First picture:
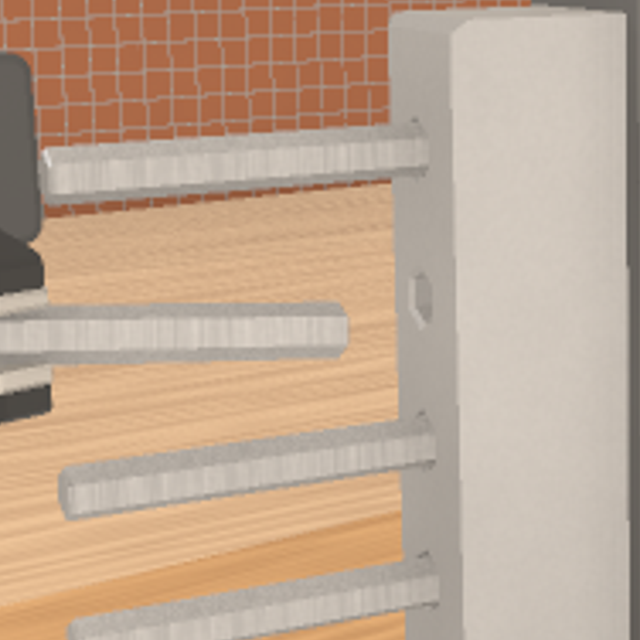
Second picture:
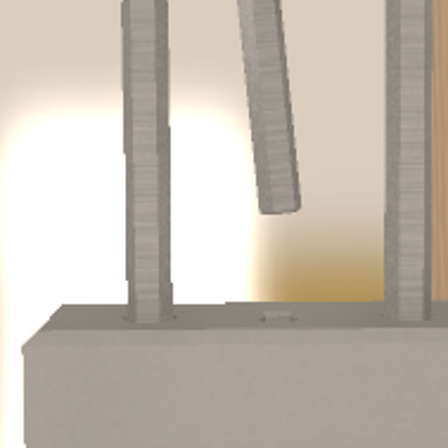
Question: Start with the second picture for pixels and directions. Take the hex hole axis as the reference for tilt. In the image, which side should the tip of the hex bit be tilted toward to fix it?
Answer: Left

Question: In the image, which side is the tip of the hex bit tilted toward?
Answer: Right

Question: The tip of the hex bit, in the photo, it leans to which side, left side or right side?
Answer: right

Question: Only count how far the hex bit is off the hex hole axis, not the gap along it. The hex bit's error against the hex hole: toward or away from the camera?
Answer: Away
